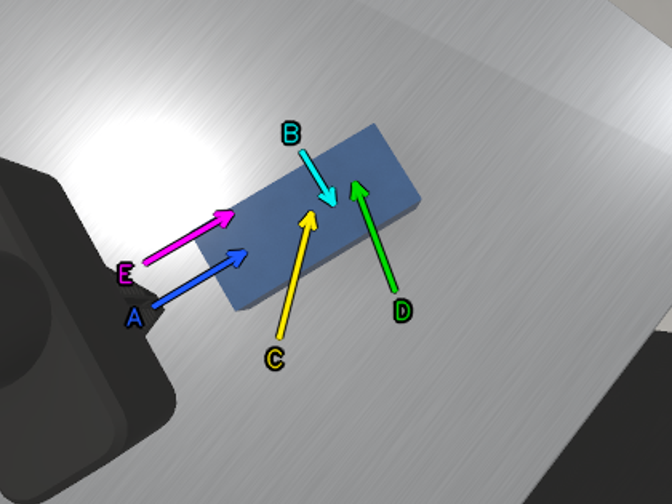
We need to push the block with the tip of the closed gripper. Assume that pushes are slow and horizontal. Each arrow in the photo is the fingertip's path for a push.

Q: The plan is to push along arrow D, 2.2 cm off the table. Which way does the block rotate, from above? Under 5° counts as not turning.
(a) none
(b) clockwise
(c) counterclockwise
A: c
